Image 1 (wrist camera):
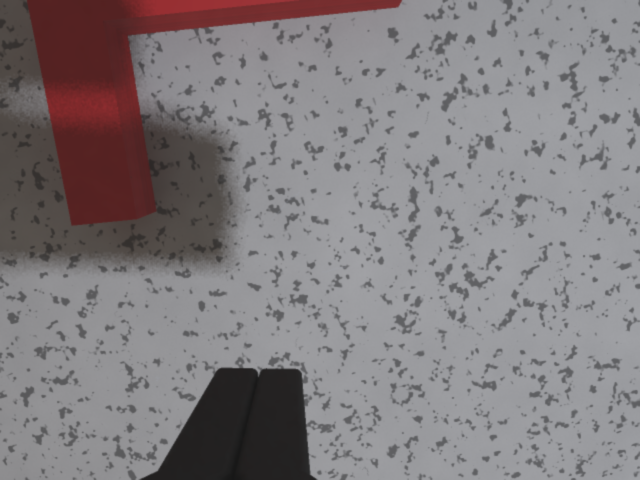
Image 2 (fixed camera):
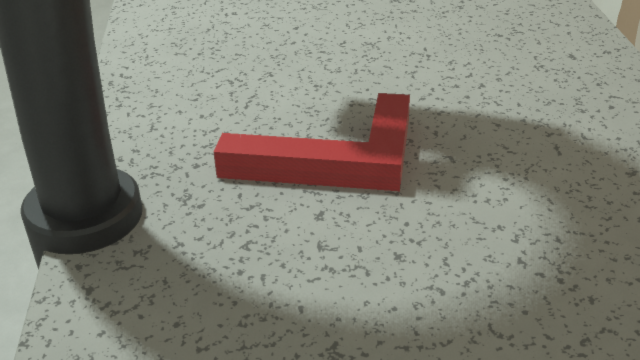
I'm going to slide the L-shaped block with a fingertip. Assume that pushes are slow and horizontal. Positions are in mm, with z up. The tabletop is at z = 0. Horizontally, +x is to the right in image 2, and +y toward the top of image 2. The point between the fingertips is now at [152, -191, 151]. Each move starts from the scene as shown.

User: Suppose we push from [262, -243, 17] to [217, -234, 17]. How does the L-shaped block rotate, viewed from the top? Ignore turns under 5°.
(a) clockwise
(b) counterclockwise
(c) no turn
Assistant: b

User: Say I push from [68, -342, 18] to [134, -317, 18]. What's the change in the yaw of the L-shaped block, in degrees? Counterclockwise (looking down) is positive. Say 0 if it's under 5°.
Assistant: -13

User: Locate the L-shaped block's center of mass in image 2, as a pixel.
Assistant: [338, 150]
